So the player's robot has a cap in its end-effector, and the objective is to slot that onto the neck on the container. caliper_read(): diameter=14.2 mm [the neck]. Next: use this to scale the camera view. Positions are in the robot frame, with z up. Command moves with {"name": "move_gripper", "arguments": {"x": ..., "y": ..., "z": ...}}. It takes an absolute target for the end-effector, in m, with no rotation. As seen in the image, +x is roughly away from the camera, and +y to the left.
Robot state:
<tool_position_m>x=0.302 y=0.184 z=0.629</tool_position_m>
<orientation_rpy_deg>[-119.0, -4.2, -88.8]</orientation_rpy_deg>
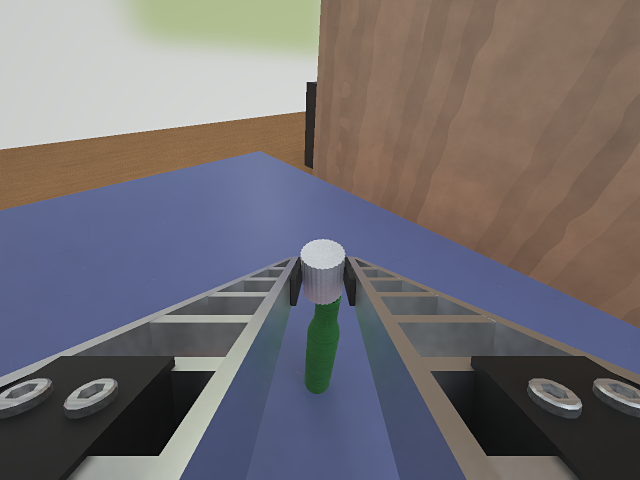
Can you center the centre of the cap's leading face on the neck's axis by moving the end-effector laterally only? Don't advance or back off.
{"name": "move_gripper", "arguments": {"x": 0.307, "y": 0.180, "z": 0.629}}
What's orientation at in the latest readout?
[-119.0, -4.2, -88.8]
